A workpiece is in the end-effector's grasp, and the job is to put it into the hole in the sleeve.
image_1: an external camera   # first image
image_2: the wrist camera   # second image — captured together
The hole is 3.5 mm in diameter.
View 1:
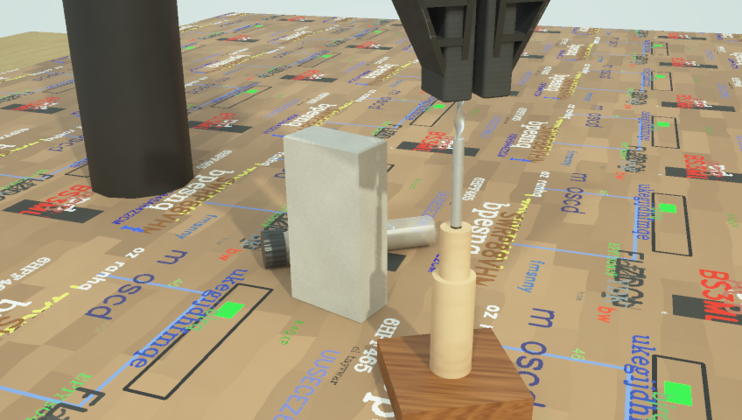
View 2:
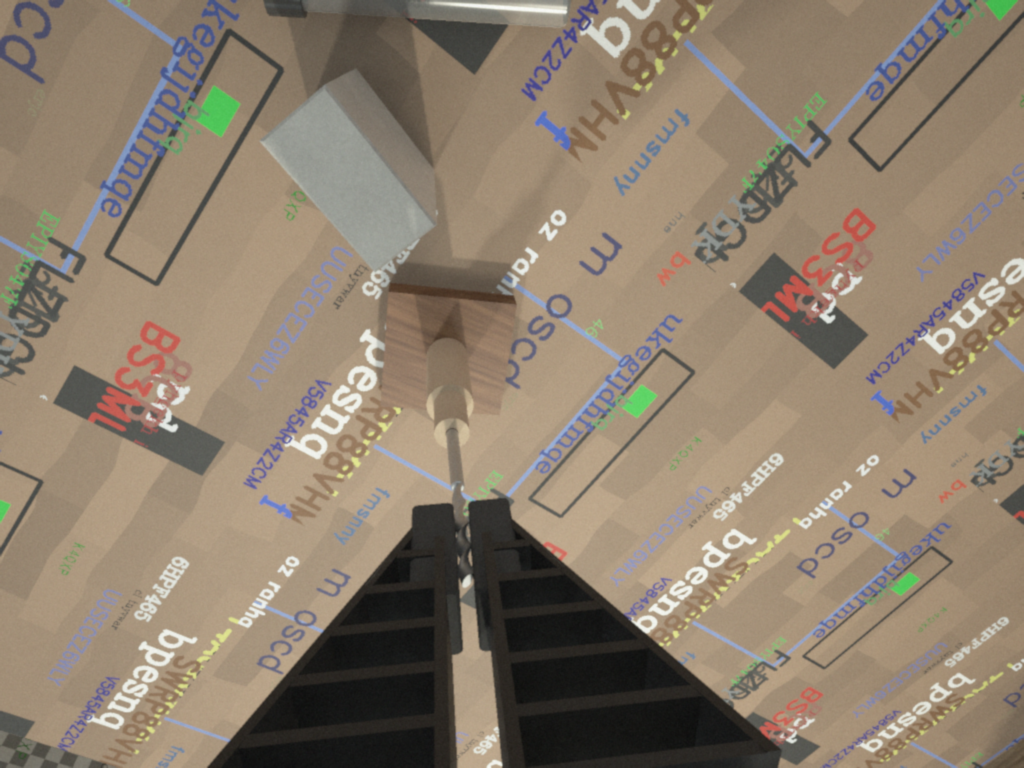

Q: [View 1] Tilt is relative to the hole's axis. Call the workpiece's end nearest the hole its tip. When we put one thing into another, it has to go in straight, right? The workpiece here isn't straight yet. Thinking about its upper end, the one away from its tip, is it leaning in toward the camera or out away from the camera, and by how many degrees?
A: Out away from the camera, 3 degrees.
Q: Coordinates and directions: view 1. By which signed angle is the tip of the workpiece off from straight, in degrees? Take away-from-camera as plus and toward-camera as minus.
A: -3°
